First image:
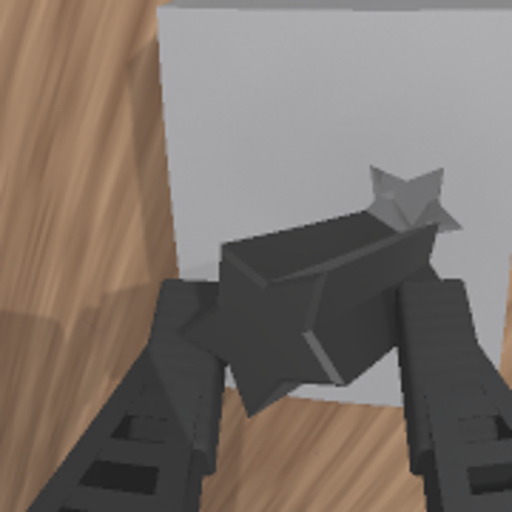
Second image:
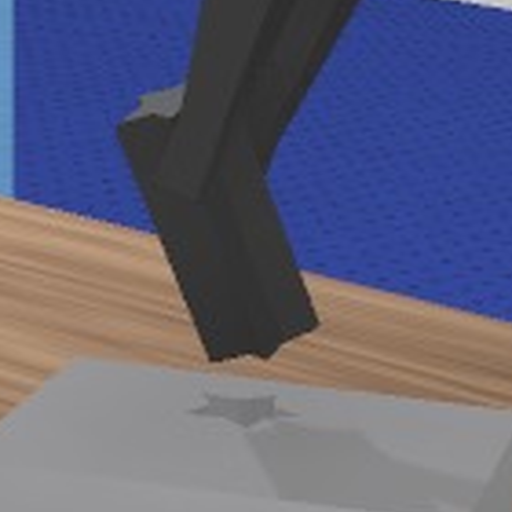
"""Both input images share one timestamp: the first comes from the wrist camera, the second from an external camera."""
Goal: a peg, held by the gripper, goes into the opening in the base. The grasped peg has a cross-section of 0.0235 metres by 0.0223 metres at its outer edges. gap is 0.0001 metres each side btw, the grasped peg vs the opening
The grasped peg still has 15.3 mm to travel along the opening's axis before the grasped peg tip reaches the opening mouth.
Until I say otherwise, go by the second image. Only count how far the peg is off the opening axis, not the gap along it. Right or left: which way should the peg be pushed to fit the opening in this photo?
It should be pushed to the left.
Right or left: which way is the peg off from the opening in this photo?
It's off to the right.
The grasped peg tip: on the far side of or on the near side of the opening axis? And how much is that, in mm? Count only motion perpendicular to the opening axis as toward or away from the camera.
near side, 1.5 mm
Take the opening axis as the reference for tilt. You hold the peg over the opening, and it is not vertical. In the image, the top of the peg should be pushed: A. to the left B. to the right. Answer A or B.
B
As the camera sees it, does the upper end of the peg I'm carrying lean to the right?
No
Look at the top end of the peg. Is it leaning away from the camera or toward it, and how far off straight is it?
Toward the camera, 9 degrees
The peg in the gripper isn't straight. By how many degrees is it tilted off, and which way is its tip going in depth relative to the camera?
9°, tip away from the camera
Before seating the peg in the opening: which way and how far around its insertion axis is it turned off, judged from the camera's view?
clockwise 3°
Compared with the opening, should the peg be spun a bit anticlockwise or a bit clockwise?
anticlockwise
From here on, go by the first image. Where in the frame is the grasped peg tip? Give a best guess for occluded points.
(395, 266)
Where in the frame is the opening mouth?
(406, 211)
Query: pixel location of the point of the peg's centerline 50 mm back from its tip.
(266, 330)
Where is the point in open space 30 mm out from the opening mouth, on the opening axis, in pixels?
(390, 289)
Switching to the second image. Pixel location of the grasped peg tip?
(265, 339)
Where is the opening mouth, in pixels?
(242, 409)
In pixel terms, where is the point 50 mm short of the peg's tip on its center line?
(175, 110)
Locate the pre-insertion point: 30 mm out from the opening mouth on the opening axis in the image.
(248, 264)
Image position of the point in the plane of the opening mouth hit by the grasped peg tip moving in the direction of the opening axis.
(262, 412)
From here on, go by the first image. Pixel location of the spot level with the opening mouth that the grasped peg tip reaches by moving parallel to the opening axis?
(403, 229)
